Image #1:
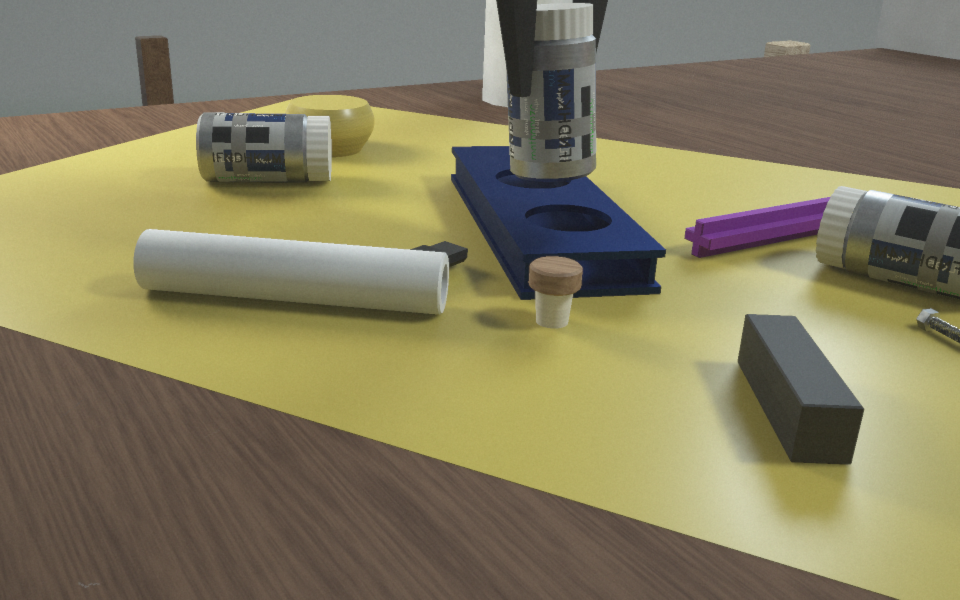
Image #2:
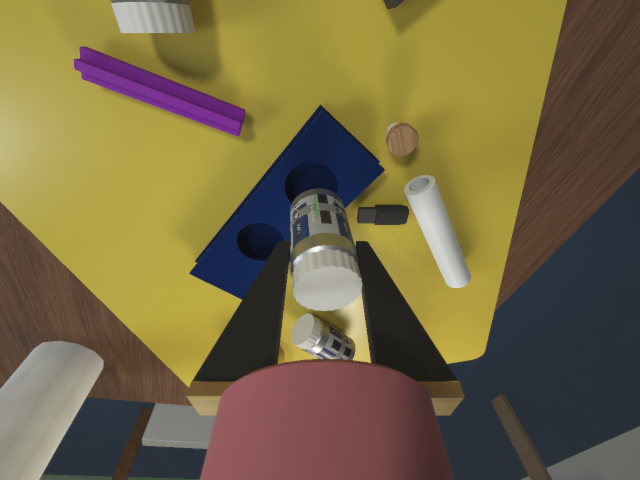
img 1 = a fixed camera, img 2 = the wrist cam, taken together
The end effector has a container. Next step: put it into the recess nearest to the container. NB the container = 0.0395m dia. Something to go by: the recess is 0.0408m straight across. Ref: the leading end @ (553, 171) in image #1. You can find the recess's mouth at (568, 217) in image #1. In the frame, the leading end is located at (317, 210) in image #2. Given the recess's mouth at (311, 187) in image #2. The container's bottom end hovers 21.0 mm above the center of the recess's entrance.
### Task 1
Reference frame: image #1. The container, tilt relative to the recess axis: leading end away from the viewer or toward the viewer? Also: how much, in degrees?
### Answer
1° toward
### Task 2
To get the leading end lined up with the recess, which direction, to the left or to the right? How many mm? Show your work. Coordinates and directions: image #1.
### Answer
Leading end at (553, 171), recess at (568, 217)
Gap along the axis ≈ 21.0 mm
Pushed straight in, it lands at (550, 215)
Its miss has a component of 18.4 px to the left
Scale that way ≈ 2.13 px/mm
Offset = 18.4 / 2.13 = 8.6 mm
Final answer: 8.6 mm right
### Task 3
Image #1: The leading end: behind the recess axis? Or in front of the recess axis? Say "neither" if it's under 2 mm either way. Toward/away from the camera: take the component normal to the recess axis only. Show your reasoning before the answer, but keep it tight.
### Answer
Image #1: leading end at (553, 171), recess at (568, 217)
Image #2: leading end at (317, 210), recess at (311, 187)
Let g be the gap along the axis, d the offset away from image #1's camera, and s the offset to the right in image #1
s ≈ -8.6 mm
In image #1 it looks 20.4 mm out along the axis: 0.95 g + 0.31 d = 20.4
In image #2 it looks 3.1 mm across the axis (right is positive): -0.87 d - 0.49 s = 3.1
Solving: g = 21.1 mm, d = 1.3 mm
Final answer: neither
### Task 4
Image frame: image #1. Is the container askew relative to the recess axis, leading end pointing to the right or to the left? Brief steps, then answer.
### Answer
Leading end at (553, 171)
50 mm back along its center line: (550, 61)
If it were straight, that would be at (561, 61)
The difference has a component of 10.5 px to the left
At about 2.27 px/mm, that's 10.5 / 2.27 = 4.6 mm
Its tail end leans asin(4.6 / 50) = 5° that way, so its leading end points to the right
Final answer: right
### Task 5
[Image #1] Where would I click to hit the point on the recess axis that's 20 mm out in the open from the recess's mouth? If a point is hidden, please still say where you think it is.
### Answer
(571, 176)
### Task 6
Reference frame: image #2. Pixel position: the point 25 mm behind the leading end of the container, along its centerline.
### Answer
(320, 232)
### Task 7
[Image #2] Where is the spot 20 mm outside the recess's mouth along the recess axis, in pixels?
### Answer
(312, 200)
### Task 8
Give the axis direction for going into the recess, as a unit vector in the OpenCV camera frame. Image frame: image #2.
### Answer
[-0.05, -0.59, 0.80]
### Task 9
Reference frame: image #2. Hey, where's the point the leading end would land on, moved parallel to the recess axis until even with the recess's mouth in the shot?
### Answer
(315, 197)
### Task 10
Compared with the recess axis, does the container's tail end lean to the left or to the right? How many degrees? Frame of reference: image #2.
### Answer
2° right
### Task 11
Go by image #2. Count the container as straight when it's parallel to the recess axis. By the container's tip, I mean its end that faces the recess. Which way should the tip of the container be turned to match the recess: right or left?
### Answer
Right
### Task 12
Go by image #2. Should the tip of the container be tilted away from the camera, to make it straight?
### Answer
Yes
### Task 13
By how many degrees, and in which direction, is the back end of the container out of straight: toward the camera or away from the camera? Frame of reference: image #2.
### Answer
5°, away from the camera
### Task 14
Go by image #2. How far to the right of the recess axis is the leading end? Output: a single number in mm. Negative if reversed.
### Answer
+3.0
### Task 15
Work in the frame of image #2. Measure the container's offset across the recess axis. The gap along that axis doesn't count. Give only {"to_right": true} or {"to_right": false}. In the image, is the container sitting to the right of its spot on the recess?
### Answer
{"to_right": true}
